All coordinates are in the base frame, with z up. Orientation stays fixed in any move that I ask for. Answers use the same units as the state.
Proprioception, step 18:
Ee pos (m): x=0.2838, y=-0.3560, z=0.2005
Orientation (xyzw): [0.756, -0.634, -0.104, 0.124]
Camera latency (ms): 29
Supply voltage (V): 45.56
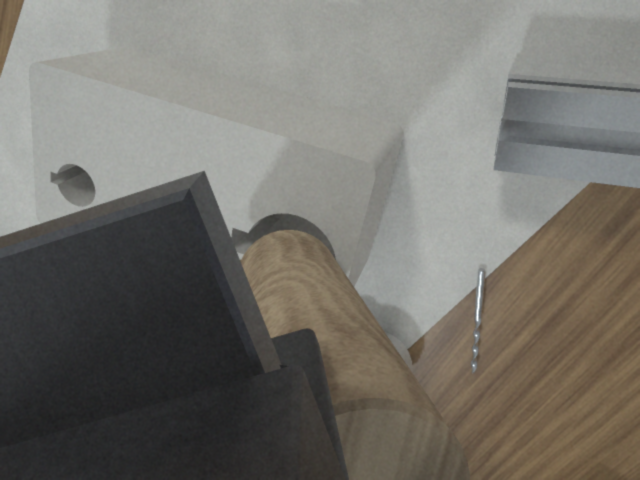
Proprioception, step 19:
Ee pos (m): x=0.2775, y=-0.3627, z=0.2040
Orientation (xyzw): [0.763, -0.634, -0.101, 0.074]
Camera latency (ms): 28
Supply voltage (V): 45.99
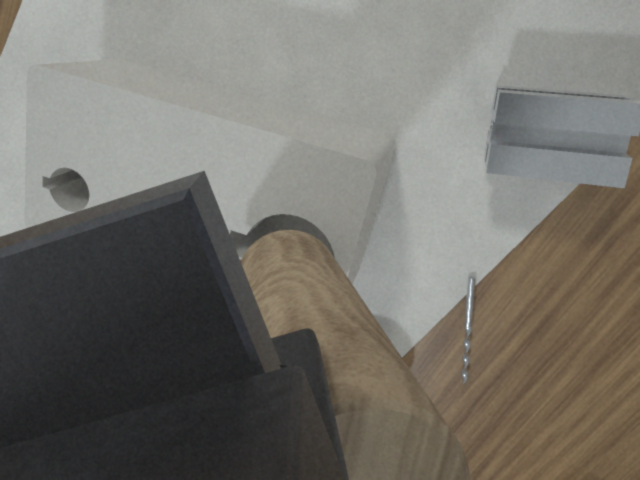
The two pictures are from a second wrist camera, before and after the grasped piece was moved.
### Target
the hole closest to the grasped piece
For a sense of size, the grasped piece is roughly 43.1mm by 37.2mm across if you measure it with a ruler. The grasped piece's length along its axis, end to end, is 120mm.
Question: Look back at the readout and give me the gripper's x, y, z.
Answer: x=0.2775, y=-0.3627, z=0.2040
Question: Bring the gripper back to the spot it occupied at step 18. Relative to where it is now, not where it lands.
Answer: x=0.0063, y=0.0067, z=-0.0035
